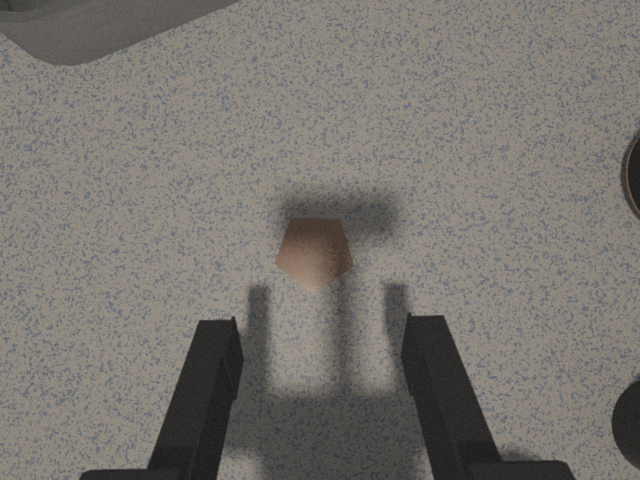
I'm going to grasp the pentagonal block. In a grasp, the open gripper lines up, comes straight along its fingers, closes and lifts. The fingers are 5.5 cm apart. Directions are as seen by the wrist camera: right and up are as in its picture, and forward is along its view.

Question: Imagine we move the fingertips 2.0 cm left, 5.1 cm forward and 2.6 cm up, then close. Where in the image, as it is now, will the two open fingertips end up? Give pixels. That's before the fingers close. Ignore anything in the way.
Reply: [221, 254] and [337, 252]

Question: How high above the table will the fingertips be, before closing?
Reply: 1.0 cm

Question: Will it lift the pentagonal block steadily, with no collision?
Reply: No

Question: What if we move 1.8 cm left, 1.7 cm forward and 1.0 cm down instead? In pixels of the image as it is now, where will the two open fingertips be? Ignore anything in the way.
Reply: [203, 351] and [347, 348]

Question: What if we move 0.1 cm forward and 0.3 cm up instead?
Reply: [240, 328] and [402, 325]

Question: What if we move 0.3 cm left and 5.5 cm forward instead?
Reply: [259, 307] and [371, 305]

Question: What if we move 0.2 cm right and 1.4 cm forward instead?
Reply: [253, 328] and [400, 325]
